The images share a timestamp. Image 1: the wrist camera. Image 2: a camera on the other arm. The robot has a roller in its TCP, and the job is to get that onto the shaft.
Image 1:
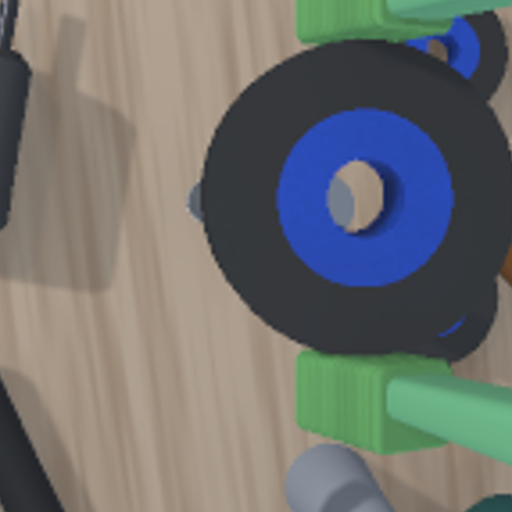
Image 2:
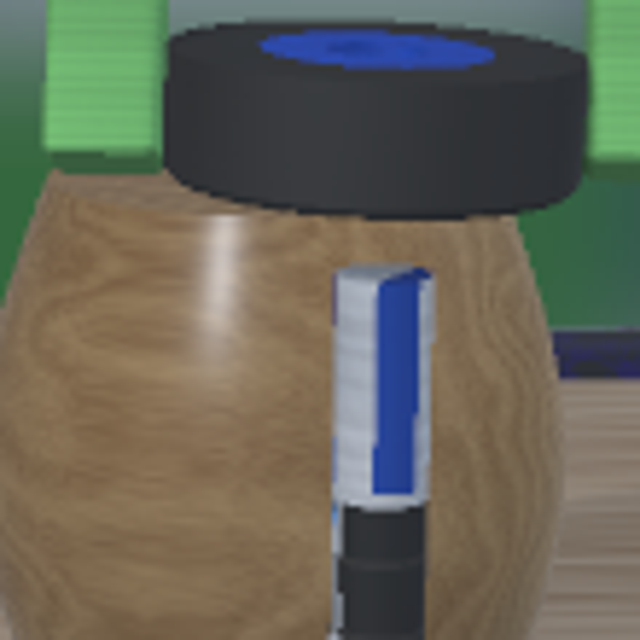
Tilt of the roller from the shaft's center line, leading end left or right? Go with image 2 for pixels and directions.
left
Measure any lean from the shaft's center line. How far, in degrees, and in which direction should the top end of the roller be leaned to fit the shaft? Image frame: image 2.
2° to the left
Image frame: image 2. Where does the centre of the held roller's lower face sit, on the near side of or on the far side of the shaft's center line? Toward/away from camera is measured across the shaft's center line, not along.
far side
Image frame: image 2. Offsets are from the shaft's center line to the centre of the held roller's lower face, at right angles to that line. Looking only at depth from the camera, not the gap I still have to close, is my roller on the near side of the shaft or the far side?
It's on the far side.
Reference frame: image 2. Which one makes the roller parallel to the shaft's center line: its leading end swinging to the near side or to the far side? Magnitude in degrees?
near side, 1°
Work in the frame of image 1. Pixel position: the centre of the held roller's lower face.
[348, 195]
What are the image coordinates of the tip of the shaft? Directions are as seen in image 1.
[322, 206]
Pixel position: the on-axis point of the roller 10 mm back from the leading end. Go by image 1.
[365, 198]
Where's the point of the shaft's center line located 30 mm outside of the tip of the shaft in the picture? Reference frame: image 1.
[381, 208]
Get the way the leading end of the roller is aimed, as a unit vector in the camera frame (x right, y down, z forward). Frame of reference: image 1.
[-0.14, -0.03, 0.99]
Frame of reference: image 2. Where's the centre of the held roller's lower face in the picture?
[370, 178]
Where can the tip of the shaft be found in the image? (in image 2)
[384, 273]
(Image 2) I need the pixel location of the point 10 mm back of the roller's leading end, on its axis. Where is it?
[376, 56]
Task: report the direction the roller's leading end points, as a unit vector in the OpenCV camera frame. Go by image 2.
[-0.04, 0.97, 0.26]
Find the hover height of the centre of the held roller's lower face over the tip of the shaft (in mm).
7.6 mm
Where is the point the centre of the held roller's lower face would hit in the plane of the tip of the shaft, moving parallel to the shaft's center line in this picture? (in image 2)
[368, 269]
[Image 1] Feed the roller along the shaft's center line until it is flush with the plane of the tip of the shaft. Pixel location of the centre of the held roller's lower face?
[335, 195]
